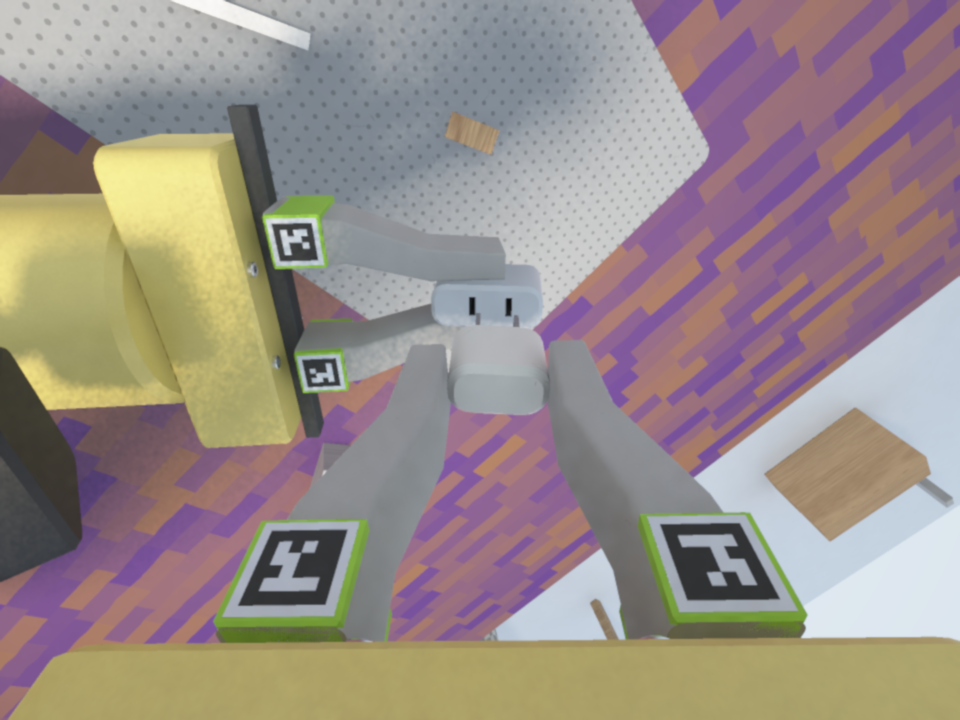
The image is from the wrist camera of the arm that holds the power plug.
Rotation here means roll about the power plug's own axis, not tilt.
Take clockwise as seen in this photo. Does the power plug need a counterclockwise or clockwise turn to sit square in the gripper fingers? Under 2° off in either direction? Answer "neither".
counterclockwise
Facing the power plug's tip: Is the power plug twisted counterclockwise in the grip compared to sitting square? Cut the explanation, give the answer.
yes
